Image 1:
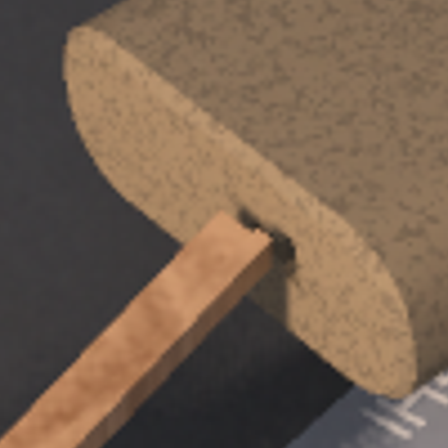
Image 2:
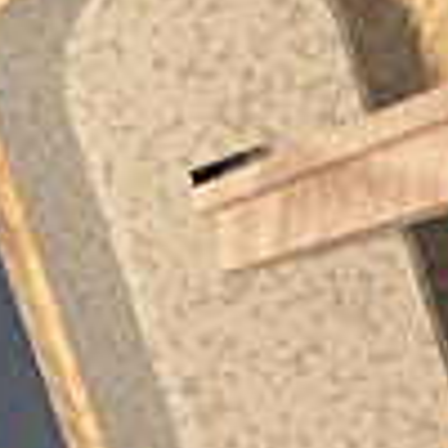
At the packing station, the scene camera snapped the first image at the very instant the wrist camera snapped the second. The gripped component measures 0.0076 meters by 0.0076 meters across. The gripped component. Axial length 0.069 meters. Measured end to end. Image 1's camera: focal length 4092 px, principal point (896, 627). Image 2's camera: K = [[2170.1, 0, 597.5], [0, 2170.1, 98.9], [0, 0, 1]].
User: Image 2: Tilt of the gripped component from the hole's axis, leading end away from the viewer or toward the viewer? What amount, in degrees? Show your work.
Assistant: Leading end at (233, 230)
30 mm back along its center line: (374, 181)
If it were straight, that would be at (336, 261)
The difference has a component of 17.6 px away from the viewer
At about 12.08 px/mm, that's 17.6 / 12.08 = 1.5 mm
Its back end leans asin(1.5 / 30) = 3° that way, so its leading end points toward the viewer
Answer: 3° toward
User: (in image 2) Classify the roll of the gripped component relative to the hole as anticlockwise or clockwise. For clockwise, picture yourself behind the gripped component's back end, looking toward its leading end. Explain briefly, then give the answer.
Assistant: Across its leading end, its midline runs from (230, 189) to (235, 272)
Matched to the hole, that would run from (218, 191) to (248, 269)
So it's rolled about 19° clockwise
Answer: Clockwise
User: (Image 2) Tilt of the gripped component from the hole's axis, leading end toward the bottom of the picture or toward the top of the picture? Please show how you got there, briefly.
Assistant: Leading end at (233, 230)
30 mm back along its center line: (374, 181)
If it were straight, that would be at (336, 261)
The difference has a component of 87.5 px toward the top of the picture
At about 12.78 px/mm, that's 87.5 / 12.78 = 6.8 mm
Its back end leans asin(6.8 / 30) = 13° that way, so its leading end points toward the bottom of the picture
Answer: Down
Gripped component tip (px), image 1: (245, 234)
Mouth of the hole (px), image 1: (275, 247)
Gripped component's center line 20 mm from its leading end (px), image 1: (135, 350)
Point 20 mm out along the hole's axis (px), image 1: (141, 332)
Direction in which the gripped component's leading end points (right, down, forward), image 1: [0.58, -0.71, 0.39]
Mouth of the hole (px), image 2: (242, 197)
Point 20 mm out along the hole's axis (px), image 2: (308, 213)
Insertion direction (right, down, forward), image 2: [-0.42, -0.03, 0.91]
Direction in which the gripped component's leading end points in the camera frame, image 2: [-0.51, 0.18, 0.84]
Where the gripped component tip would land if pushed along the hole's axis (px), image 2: (226, 228)
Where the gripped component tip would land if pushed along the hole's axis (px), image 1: (261, 224)
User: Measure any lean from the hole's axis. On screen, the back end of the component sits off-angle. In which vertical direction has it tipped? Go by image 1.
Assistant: Down
